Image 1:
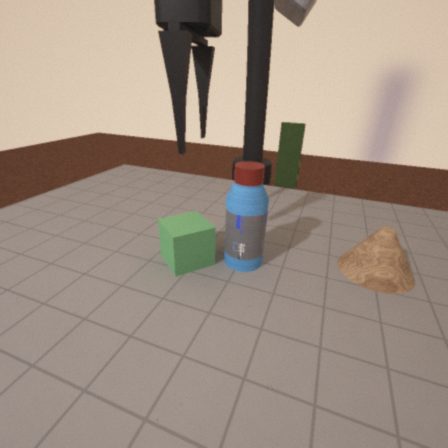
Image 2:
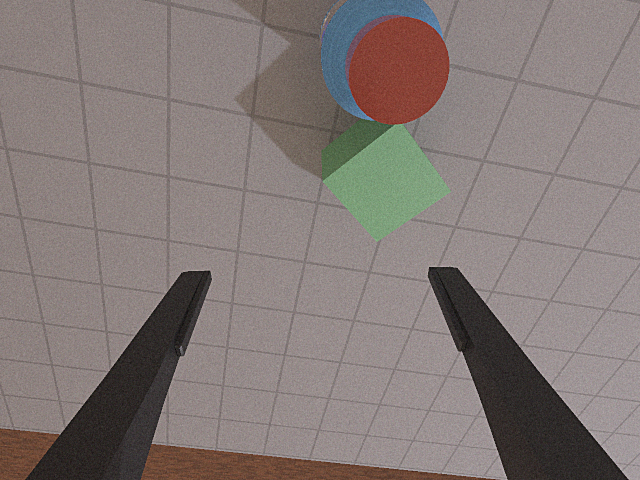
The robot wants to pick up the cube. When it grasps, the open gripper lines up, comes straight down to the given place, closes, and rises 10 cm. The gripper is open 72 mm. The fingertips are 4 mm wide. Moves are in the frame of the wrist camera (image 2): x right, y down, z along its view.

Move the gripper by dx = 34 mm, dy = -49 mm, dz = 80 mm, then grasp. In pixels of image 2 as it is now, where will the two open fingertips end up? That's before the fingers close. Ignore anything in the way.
[315, 170] and [450, 168]

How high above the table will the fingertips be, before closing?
25 mm

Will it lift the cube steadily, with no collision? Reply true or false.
true
